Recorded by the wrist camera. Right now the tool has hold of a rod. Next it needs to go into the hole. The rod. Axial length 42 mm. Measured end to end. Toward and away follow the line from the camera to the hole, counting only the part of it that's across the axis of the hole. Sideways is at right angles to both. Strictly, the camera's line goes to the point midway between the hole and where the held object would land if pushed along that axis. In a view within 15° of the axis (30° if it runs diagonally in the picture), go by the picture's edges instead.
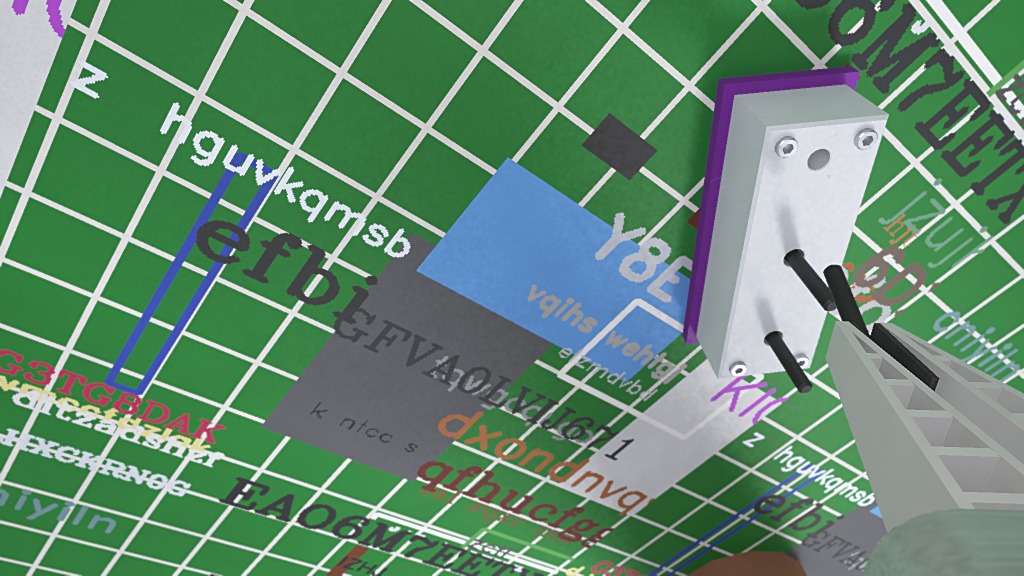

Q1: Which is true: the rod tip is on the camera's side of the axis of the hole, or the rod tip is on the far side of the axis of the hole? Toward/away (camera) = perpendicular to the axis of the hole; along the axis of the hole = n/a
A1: Far side
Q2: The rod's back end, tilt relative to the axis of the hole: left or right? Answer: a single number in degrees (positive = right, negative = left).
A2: -14
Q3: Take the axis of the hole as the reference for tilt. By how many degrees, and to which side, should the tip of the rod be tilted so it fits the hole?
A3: 14° to the left
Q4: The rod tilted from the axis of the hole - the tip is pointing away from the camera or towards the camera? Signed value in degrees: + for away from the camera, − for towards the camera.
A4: -3
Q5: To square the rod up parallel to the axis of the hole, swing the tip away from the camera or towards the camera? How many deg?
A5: Away, 3 degrees
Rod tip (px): (831, 268)
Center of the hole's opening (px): (819, 159)
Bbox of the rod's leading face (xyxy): [825, 264, 838, 272]
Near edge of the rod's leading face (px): (828, 265)
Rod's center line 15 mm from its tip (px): (850, 315)
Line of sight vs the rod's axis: 52 degrees
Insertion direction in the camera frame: [-0.11, -0.60, 0.79]
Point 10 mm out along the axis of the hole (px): (838, 177)
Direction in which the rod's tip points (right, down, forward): [0.02, -0.76, 0.65]
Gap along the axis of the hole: 23.3 mm
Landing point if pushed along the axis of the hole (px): (790, 220)
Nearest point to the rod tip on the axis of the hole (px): (866, 204)
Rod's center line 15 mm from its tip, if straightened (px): (863, 305)
